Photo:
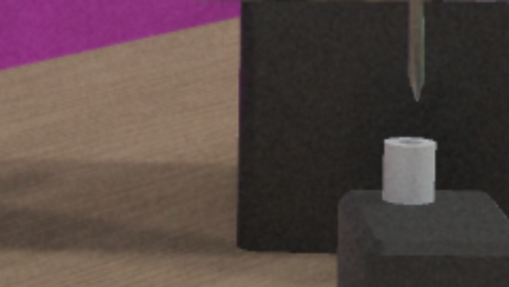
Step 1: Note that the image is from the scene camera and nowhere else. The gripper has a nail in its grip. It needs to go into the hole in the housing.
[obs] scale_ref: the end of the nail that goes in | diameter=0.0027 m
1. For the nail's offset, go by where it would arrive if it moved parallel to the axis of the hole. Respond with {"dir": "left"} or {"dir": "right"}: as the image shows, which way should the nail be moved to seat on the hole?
{"dir": "left"}
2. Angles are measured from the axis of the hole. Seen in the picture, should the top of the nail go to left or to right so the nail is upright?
right
